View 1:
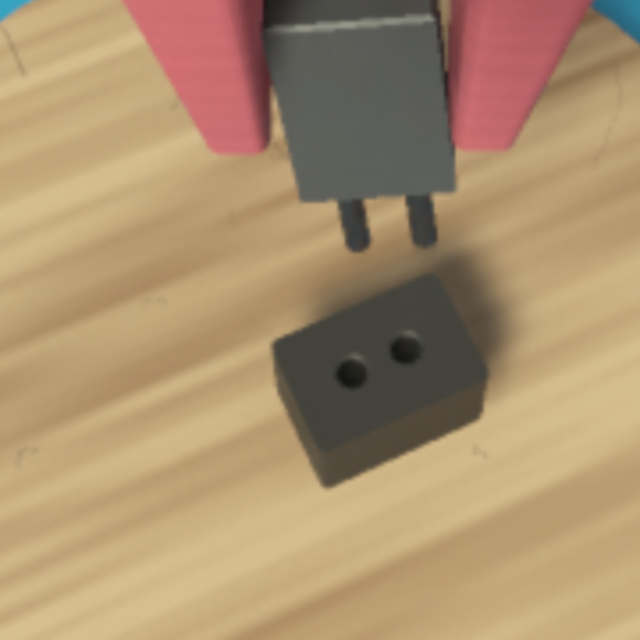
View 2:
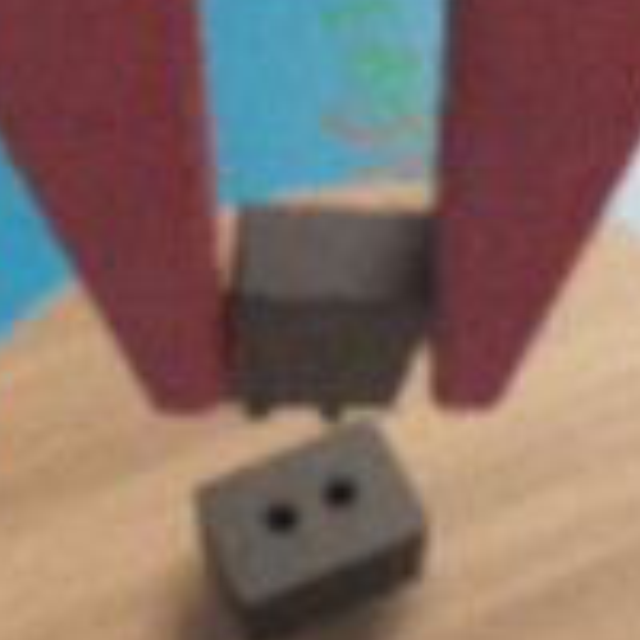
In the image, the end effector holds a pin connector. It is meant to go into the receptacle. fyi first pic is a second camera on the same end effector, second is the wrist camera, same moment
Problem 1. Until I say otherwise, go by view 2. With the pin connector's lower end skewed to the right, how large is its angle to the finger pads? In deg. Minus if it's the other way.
-6

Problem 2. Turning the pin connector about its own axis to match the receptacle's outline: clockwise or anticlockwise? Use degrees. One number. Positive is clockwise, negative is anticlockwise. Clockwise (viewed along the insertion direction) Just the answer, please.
-24

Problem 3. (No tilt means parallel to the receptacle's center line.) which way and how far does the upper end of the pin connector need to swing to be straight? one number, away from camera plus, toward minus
+10°

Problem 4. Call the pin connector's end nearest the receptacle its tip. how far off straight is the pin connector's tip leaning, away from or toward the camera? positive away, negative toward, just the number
+10°

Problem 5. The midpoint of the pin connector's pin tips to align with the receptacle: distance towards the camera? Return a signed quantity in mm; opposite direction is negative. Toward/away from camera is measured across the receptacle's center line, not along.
-2

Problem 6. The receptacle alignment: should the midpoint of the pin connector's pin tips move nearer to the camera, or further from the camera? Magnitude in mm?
2 mm further

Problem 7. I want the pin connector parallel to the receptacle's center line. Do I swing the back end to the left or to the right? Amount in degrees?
6 degrees left

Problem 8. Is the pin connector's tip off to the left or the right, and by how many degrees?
The left, 6°
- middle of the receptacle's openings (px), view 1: (379, 359)
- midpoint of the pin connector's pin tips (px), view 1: (391, 239)
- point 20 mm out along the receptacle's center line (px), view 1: (380, 259)
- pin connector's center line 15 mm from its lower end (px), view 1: (369, 114)
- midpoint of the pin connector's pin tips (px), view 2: (294, 410)
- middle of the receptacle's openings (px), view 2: (310, 506)
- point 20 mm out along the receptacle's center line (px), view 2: (306, 379)
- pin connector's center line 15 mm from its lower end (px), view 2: (315, 332)
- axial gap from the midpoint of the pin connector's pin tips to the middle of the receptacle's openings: 19 mm
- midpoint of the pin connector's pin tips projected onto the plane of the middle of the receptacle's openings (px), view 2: (299, 530)
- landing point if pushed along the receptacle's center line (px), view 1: (389, 337)

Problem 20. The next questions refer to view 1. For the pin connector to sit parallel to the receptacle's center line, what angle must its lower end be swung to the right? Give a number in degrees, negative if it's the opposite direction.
-7

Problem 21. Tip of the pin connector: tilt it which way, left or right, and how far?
7° to the left
